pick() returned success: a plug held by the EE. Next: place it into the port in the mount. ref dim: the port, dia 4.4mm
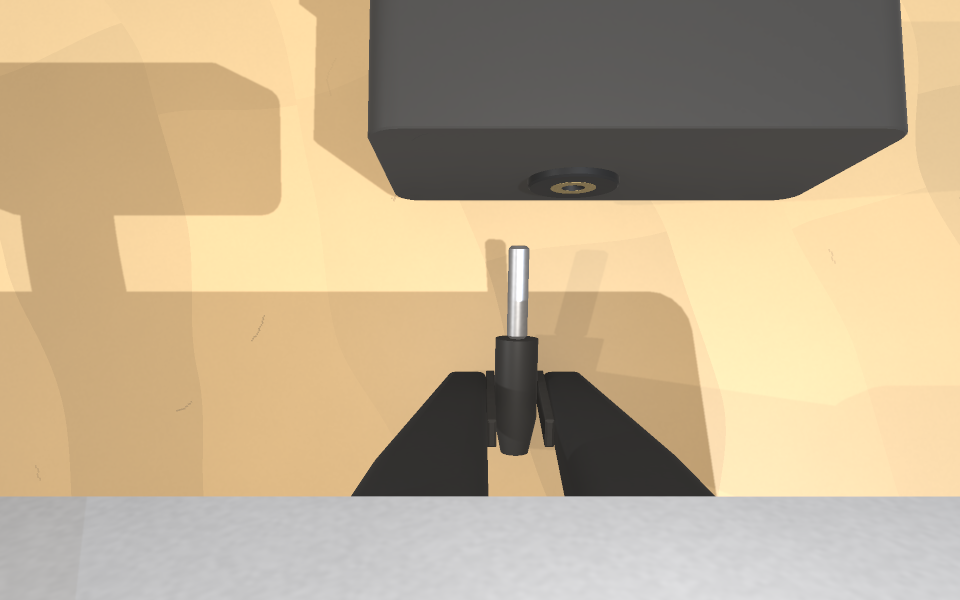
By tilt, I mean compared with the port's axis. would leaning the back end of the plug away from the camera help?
no
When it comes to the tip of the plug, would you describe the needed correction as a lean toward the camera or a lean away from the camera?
Away
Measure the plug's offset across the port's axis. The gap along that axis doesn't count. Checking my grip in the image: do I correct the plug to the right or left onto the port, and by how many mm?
Right, 10 mm
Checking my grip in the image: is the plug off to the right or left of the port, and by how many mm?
Left, 10 mm
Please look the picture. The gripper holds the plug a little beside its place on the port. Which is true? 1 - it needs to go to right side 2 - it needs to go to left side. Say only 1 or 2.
1
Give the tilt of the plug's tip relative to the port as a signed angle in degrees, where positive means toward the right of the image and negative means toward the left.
+2°
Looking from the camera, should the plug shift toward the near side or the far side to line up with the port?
Near side
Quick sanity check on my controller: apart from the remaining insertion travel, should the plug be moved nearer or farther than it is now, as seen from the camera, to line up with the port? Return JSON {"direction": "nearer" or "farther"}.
{"direction": "nearer"}
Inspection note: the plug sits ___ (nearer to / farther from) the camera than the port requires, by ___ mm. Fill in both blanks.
Farther from, 6 mm
